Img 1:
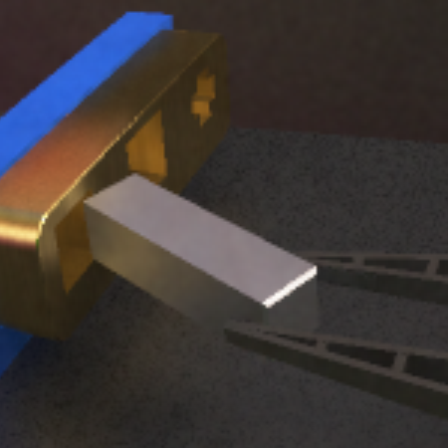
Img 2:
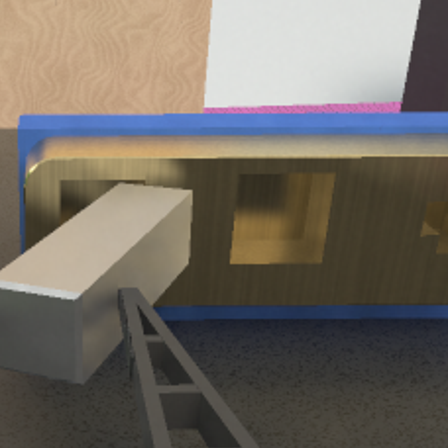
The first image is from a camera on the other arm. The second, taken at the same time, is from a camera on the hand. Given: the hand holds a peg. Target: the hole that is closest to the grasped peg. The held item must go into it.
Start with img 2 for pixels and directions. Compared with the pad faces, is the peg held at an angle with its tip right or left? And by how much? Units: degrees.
25 degrees right
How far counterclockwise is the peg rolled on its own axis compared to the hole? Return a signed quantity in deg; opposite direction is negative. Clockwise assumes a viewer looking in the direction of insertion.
1
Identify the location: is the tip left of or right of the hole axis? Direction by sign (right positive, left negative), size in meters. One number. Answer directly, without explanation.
0.0152
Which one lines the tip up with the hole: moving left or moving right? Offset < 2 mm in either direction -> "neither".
left
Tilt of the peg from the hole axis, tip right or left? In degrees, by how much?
24 degrees right
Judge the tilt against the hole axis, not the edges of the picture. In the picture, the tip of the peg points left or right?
right
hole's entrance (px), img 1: (78, 240)
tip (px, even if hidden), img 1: (111, 214)
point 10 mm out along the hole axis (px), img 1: (105, 245)
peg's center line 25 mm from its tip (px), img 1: (160, 242)
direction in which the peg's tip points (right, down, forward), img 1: [-0.75, -0.34, 0.57]
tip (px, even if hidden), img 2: (155, 221)
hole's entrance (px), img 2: (101, 220)
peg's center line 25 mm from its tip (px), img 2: (125, 249)
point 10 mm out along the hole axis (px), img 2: (103, 232)
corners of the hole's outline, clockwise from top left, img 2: (60, 180), (145, 179), (141, 259), (60, 260)
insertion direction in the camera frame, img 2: [0.00, -0.48, 0.88]
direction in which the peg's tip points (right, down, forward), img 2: [0.42, -0.43, 0.80]
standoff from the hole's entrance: 0.0044 m
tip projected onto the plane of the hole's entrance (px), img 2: (154, 217)
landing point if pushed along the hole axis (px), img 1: (99, 212)
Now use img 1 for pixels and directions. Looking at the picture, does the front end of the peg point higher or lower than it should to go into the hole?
higher
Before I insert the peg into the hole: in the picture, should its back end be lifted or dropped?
Lifted
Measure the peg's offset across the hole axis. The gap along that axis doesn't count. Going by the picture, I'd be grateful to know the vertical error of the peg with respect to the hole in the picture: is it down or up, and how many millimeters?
Up, 10.1 mm
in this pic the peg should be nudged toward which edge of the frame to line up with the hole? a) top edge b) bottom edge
b
